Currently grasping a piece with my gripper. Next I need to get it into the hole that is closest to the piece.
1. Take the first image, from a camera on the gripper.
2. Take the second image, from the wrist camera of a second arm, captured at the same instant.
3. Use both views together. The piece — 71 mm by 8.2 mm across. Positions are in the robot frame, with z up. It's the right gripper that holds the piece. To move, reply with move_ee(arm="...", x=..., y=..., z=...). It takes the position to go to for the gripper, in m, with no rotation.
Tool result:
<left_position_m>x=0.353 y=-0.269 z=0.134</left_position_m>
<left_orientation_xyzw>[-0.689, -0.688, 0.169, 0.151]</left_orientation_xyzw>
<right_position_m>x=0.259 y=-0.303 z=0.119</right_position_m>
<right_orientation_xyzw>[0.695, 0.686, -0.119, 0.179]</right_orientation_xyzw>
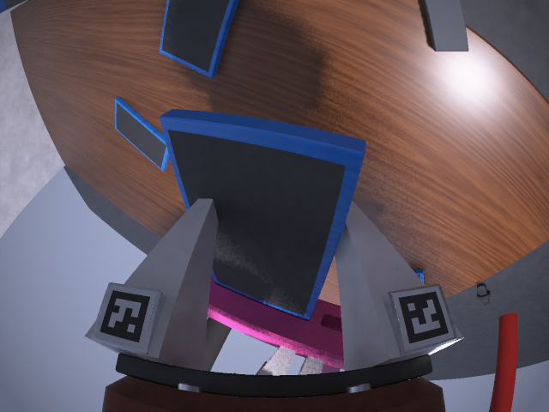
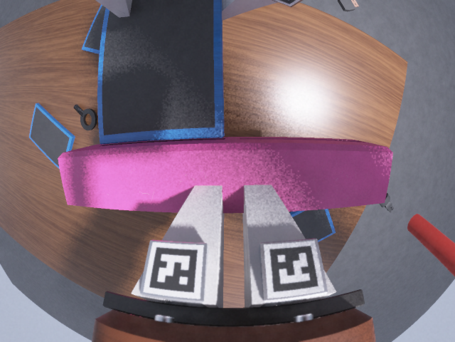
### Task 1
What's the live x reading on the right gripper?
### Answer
0.259 m
